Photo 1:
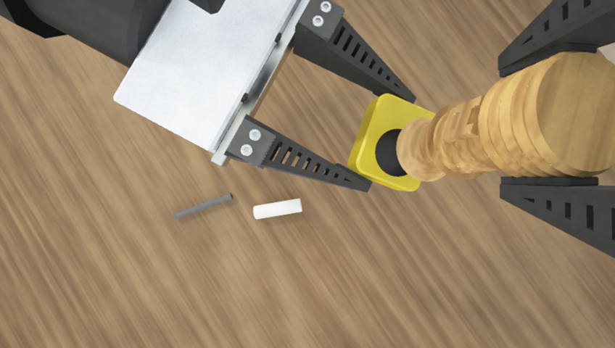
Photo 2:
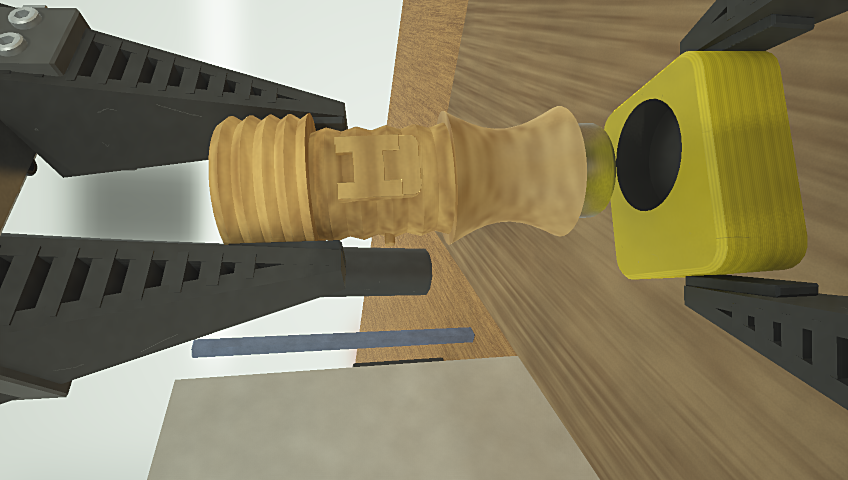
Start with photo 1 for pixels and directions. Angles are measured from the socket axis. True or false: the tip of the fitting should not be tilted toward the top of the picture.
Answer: False
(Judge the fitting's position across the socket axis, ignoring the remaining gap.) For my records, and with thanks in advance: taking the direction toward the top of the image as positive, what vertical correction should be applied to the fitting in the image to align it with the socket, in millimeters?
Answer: +0.7 mm
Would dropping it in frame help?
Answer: No
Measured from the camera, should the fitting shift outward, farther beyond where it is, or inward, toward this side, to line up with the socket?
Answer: Inward
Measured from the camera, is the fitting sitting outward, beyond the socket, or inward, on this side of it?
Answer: Outward
